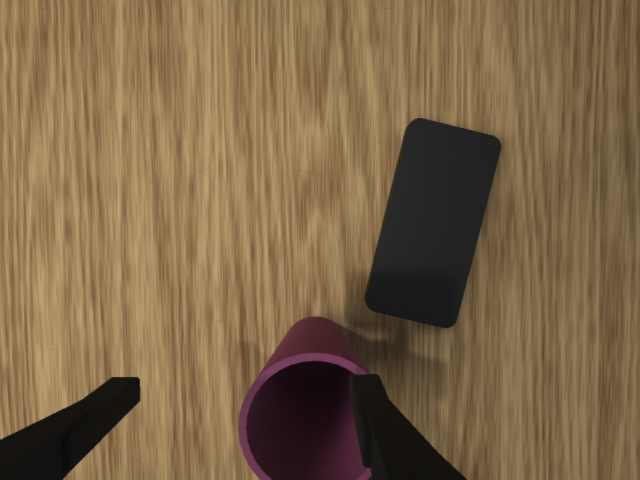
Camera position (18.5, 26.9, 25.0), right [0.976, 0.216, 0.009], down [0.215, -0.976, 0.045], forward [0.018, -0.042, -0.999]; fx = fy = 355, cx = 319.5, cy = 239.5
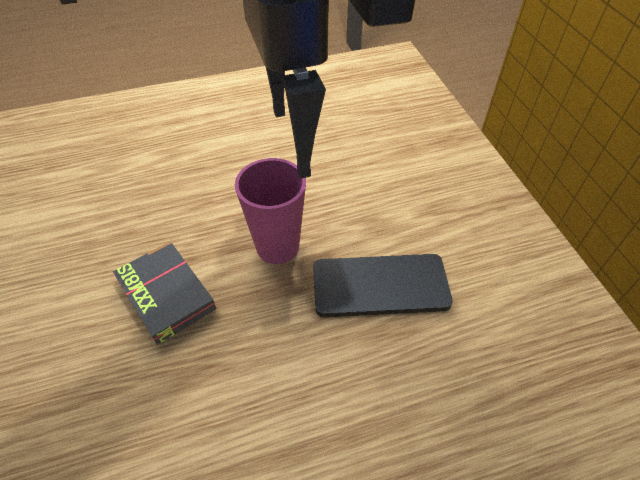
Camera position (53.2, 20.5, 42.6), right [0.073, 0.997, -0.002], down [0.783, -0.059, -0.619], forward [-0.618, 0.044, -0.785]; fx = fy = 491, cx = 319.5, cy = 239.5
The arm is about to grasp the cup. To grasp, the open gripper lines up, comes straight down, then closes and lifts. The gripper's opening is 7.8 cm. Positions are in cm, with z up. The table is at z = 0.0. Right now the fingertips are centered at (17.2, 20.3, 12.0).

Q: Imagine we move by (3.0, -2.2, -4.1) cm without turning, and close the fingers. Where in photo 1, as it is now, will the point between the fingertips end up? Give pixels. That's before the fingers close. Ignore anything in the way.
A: (312, 404)

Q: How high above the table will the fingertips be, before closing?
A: 7.9 cm

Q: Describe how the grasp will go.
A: It's held firmly, and lifts cleanly.
